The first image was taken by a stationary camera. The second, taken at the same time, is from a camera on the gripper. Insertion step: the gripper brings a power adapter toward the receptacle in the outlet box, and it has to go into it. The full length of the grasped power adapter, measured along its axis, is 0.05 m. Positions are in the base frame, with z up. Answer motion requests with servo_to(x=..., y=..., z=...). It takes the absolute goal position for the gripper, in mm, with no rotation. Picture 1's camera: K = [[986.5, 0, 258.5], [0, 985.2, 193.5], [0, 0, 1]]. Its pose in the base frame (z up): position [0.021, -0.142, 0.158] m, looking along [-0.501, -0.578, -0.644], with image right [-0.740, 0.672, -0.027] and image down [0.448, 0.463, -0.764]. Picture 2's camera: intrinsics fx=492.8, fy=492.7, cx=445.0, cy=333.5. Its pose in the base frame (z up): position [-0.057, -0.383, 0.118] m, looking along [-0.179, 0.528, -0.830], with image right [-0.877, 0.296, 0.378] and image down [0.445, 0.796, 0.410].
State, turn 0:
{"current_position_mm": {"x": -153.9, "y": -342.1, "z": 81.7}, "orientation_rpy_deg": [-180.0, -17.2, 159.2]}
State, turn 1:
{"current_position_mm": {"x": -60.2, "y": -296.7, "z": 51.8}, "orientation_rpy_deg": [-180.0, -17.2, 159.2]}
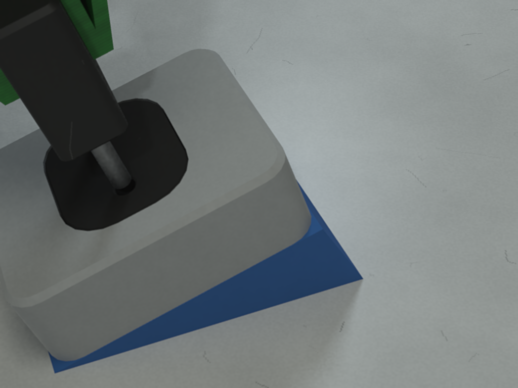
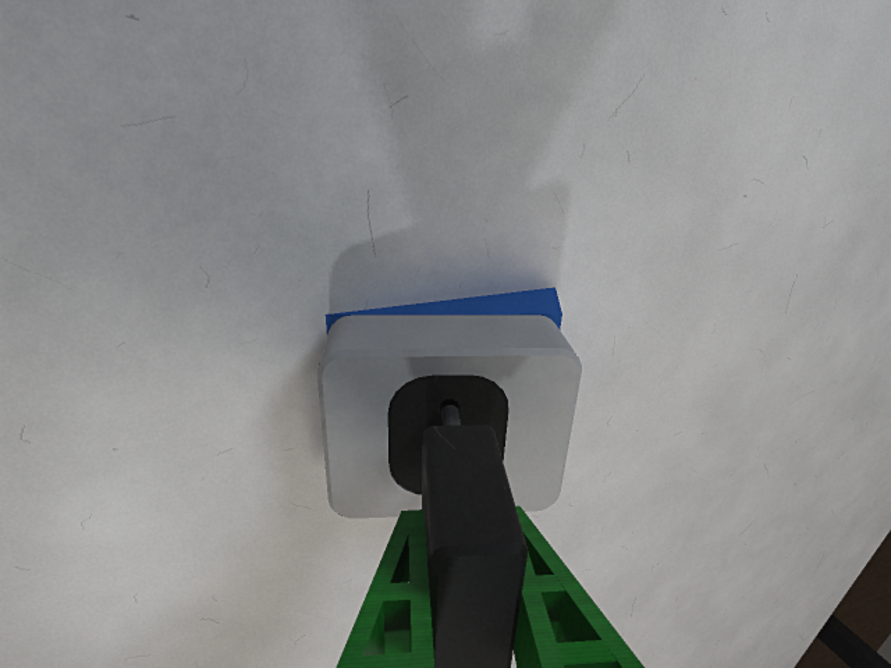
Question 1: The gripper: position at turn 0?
{"x": -153.9, "y": -342.1, "z": 81.7}
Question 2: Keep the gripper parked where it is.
servo_to(x=-60.2, y=-296.7, z=51.8)
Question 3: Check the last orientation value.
[-180.0, -17.2, 159.2]
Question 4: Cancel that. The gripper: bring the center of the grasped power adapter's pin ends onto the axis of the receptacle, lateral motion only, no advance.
servo_to(x=-60.3, y=-296.8, z=51.8)
